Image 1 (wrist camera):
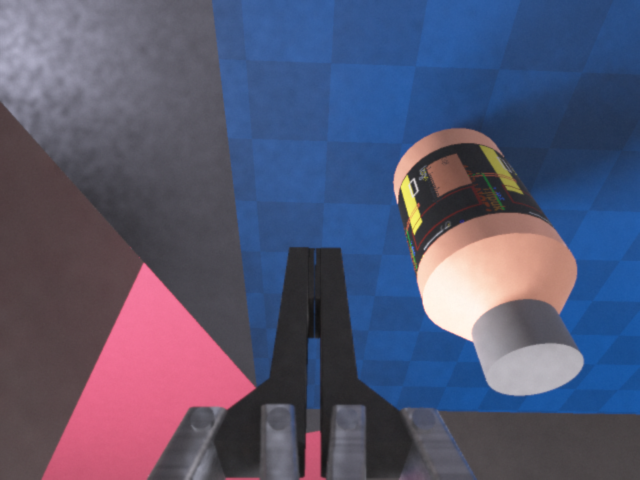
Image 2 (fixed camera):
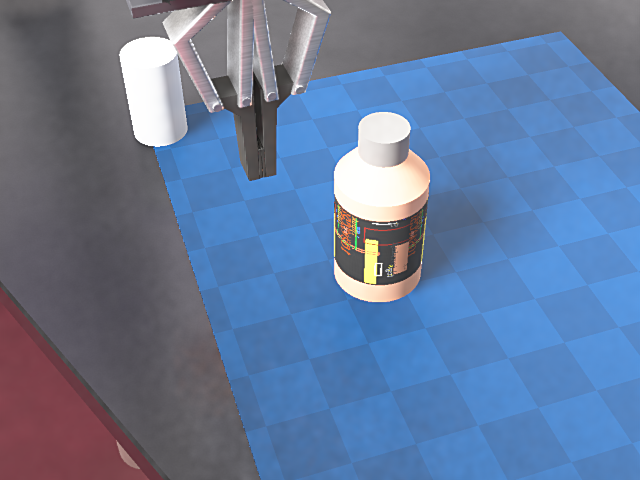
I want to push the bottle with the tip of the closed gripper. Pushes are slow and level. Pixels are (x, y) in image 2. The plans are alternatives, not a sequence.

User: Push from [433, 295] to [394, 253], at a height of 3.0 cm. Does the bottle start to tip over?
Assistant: No.

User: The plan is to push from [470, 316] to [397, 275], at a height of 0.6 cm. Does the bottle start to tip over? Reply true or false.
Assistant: false

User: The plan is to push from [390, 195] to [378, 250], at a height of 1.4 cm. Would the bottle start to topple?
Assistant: No.

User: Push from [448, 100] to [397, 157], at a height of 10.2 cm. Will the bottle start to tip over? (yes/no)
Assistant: yes

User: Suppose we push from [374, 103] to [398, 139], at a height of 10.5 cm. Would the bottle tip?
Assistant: Yes
